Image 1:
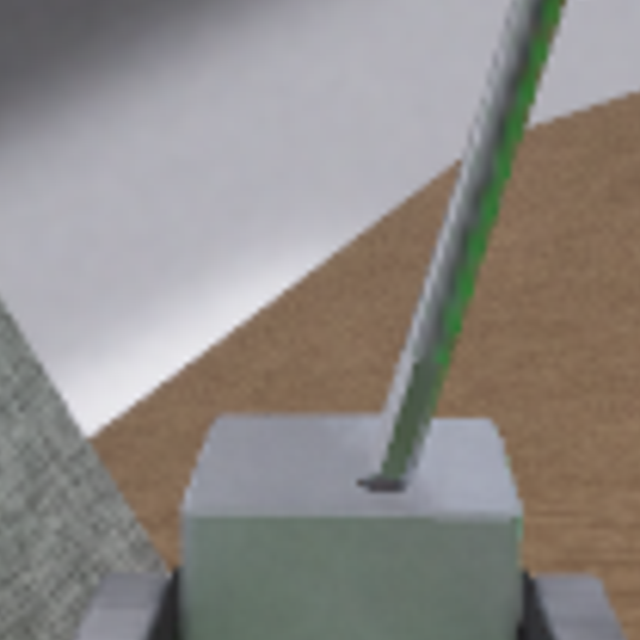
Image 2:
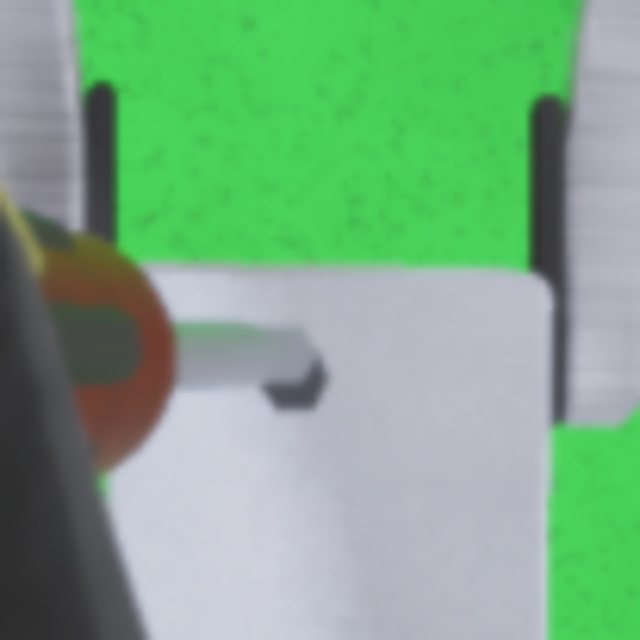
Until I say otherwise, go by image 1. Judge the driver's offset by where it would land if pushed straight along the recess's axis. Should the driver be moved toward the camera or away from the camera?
away from the camera

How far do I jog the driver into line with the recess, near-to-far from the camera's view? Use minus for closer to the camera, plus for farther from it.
+1.6 mm

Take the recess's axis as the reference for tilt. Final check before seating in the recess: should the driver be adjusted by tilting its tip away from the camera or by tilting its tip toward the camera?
It should be adjusted by tilting its tip 2° toward the camera.

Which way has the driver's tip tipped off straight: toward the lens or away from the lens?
Away from the lens, by 2°.

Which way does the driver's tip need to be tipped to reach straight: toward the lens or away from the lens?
Toward the lens, by 2°.

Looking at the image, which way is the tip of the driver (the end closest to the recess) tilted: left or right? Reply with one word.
left

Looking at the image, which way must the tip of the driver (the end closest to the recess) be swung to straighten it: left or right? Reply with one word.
right

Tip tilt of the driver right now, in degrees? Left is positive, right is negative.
+16°
